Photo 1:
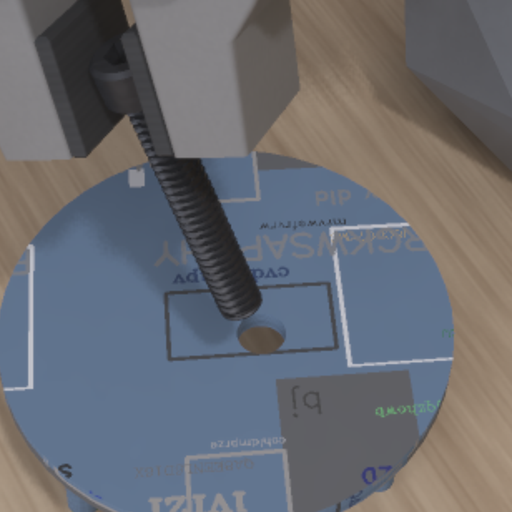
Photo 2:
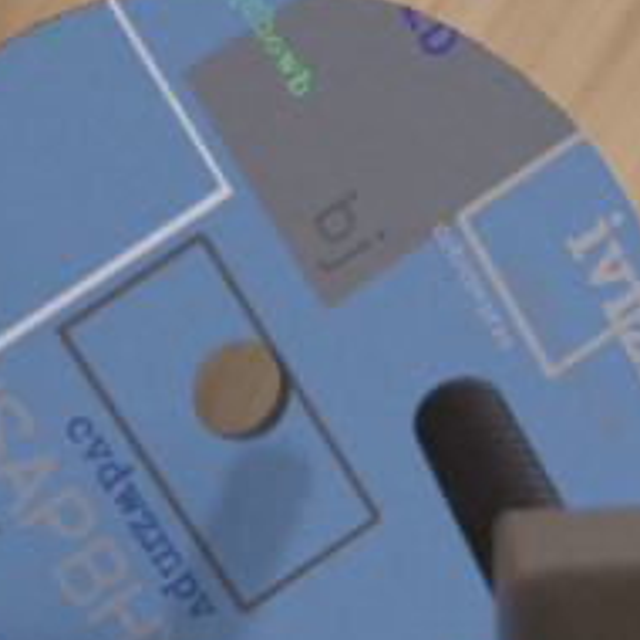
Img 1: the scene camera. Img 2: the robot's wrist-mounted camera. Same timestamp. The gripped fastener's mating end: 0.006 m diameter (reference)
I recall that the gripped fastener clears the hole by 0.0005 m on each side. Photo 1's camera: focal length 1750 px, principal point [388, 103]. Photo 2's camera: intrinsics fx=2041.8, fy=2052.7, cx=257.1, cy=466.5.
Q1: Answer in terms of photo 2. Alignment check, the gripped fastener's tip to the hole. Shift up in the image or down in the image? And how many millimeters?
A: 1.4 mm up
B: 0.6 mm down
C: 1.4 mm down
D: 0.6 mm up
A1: C
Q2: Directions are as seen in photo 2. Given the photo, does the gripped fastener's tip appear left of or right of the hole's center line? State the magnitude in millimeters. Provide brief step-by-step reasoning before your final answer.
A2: Tip at [457, 415], hole at [241, 391]
Gap along the axis ≈ 18.9 mm
Pushed straight in, it lands at [367, 366]
Its miss has a component of 126.2 px right
Scale that way ≈ 14.1 px/mm
Offset = 126.2 / 14.1 = 9.0 mm
Answer: 9.0 mm right
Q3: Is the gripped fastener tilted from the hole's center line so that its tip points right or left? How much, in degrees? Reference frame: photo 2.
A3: 1° right
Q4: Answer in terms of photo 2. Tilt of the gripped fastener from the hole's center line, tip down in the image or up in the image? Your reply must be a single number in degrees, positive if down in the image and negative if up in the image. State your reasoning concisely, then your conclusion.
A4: Tip at [457, 415]
10 mm back along its center line: [508, 511]
If it were straight, that would be at [517, 447]
The difference has a component of 66.5 px down in the image
At about 17.57 px/mm, that's 66.5 / 17.57 = 3.8 mm
Its back end leans asin(3.8 / 10) = 22° that way, so its tip points up in the image
Answer: -22
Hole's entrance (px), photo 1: [261, 333]
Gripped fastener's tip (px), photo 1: [241, 305]
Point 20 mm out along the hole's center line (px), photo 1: [264, 248]
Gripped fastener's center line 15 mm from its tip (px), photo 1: [203, 223]
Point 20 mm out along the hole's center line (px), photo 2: [319, 447]
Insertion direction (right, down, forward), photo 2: [-0.24, -0.20, 0.95]
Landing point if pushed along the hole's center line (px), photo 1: [240, 384]
